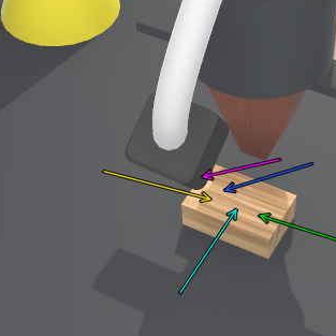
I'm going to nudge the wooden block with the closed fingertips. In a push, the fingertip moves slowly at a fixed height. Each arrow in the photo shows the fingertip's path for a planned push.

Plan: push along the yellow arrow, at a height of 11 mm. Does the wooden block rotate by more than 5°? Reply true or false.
false
